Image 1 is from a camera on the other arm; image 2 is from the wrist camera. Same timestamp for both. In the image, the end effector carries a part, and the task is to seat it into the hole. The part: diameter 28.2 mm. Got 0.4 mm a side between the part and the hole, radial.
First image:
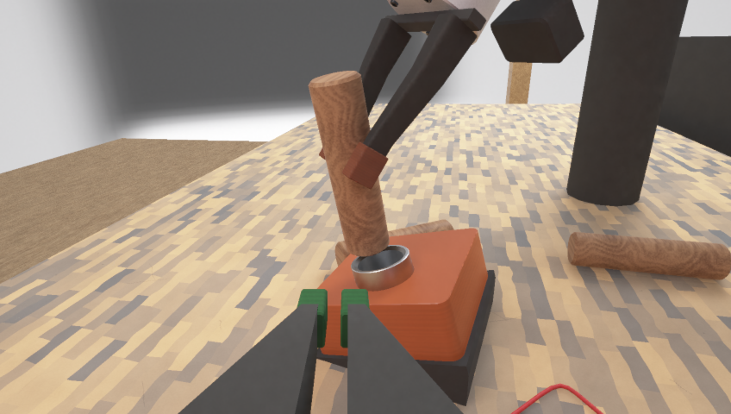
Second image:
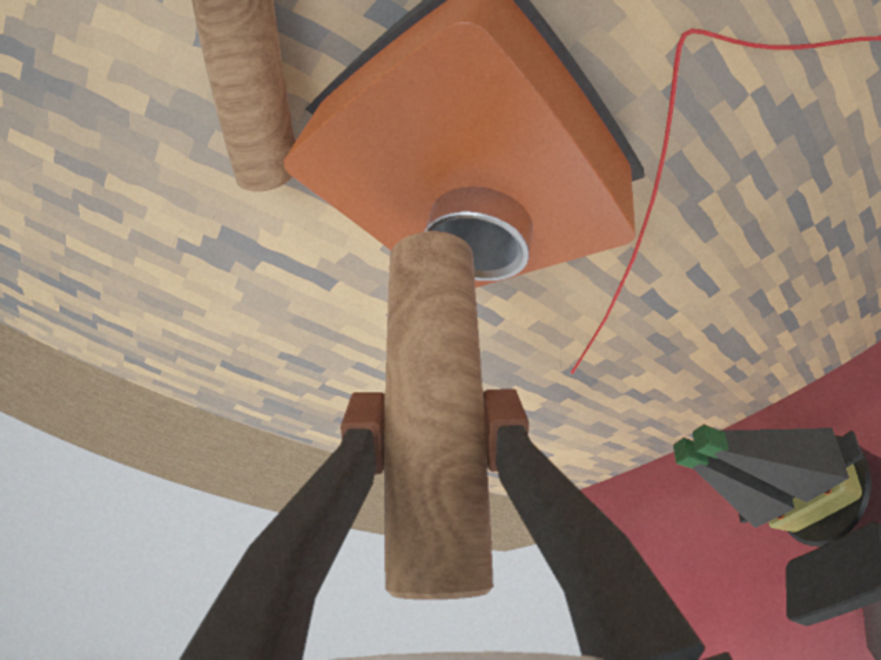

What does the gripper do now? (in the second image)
Swing the part's tail end 13.3° left and 2.4° to the far side, pivoting on its tip. Shift the part 14 mm right and 2 mm to the near side. Then push it straight in.
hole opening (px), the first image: (379, 257)
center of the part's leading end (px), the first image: (368, 245)
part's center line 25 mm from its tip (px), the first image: (361, 211)
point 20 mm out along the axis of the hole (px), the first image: (370, 227)
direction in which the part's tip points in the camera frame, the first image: [0.18, 0.87, 0.46]
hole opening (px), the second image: (475, 250)
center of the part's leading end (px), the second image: (431, 254)
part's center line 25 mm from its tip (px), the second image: (432, 318)
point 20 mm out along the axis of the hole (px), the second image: (464, 299)
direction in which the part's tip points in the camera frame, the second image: [-0.03, -0.89, 0.46]
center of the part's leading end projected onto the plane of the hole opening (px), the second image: (434, 243)
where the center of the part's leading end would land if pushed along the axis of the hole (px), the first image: (370, 252)
